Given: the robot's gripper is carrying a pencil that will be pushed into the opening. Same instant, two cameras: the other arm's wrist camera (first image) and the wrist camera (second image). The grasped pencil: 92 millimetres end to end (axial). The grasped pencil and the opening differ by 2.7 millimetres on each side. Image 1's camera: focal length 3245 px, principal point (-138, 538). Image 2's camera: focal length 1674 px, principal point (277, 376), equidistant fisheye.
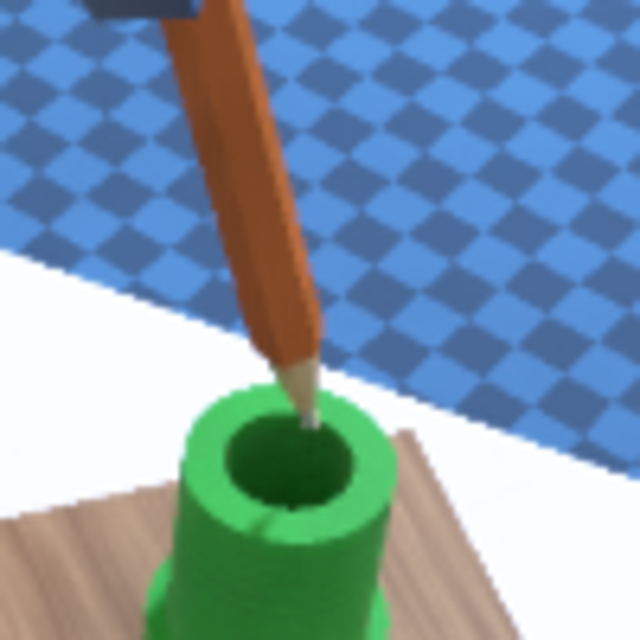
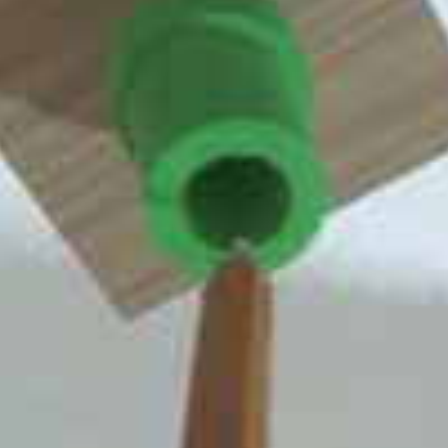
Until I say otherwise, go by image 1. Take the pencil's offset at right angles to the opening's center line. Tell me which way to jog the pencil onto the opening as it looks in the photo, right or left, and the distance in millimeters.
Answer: Left, 1.6 millimeters

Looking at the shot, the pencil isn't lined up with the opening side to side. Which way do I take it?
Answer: Left

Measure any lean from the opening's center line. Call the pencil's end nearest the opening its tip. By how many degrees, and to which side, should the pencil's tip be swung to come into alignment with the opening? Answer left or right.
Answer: 14 degrees, left

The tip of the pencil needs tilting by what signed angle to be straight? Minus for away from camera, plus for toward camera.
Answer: +8°

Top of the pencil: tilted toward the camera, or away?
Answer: Toward
